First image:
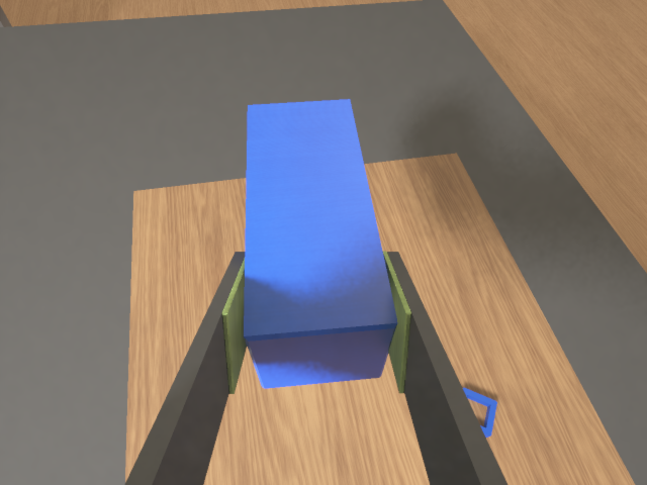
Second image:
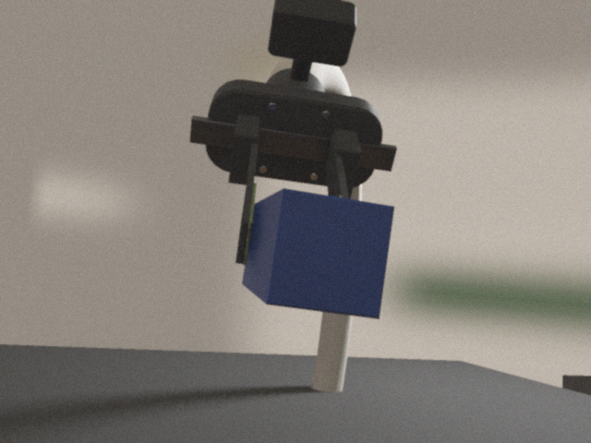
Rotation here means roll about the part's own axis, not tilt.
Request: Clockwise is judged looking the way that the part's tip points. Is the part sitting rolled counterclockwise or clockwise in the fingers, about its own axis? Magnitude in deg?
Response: counterclockwise, 0.8°
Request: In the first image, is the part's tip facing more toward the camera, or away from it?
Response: away
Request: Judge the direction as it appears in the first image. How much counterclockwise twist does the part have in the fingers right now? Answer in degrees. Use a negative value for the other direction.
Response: 0.8
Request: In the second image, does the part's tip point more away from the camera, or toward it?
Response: toward
